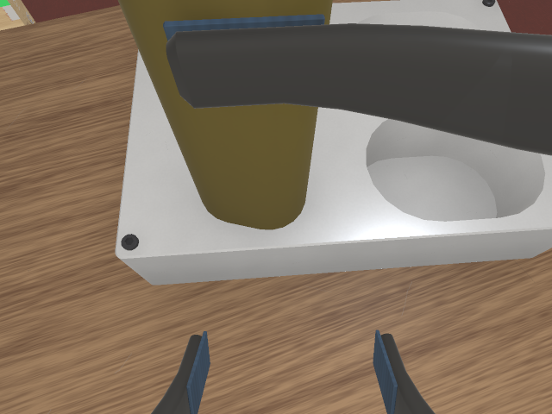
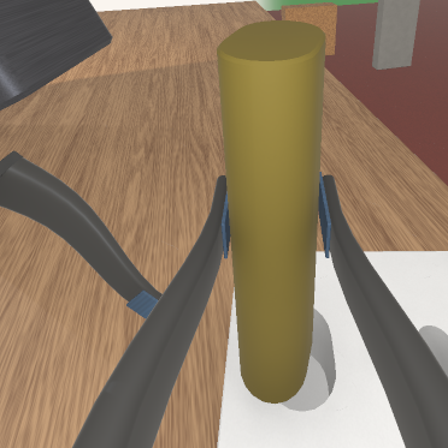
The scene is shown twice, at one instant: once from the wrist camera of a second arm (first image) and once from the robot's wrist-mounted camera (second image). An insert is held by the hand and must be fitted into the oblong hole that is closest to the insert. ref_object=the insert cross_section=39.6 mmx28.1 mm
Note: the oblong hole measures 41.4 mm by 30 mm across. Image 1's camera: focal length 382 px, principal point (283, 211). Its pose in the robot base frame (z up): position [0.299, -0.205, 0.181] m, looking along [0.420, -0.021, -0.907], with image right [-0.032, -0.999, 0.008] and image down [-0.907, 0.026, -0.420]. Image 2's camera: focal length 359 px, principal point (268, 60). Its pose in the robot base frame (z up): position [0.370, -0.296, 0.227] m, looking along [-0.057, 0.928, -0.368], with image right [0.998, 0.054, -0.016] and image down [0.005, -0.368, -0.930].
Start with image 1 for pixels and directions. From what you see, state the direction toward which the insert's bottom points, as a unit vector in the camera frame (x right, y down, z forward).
[-0.01, 0.42, 0.91]

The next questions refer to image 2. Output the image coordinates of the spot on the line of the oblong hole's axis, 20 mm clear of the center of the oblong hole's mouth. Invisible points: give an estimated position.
(299, 319)

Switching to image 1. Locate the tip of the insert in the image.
(253, 193)

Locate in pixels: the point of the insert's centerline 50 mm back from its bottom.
(241, 103)

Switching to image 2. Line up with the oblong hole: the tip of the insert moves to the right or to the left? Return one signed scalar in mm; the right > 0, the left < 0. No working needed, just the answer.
+9

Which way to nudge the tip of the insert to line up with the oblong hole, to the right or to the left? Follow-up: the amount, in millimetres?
right, 9 mm

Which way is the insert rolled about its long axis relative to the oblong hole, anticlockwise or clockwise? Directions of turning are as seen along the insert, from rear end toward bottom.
clockwise

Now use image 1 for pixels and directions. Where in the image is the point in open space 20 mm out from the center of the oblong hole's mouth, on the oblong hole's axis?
(249, 143)

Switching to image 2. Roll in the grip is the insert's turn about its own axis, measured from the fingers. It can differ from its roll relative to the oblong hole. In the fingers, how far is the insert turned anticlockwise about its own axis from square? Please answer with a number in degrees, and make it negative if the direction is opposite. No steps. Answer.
-16.9

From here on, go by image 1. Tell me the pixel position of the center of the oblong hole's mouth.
(253, 173)

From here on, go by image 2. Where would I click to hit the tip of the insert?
(277, 348)

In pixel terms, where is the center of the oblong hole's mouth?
(298, 350)

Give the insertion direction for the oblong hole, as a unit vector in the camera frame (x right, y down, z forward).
[0.02, 0.93, 0.37]

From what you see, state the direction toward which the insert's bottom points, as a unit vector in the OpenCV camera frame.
[0.02, 0.93, 0.37]

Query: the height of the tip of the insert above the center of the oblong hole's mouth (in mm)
1 mm

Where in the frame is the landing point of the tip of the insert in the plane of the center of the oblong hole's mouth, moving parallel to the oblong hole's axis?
(277, 349)

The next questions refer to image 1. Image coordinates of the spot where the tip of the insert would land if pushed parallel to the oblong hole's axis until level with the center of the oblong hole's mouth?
(253, 194)

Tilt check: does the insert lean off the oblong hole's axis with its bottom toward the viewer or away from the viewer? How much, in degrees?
0.0°
